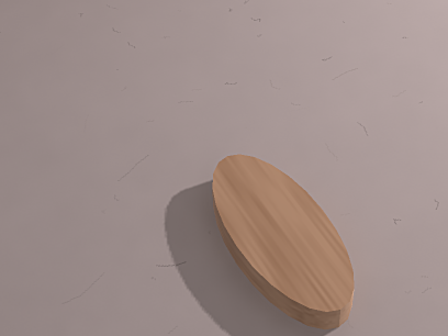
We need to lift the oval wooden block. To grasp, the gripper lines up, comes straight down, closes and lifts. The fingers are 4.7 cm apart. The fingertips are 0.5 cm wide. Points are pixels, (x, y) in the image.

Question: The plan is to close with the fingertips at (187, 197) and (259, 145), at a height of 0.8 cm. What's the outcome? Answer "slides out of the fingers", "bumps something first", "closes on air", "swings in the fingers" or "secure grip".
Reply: slides out of the fingers
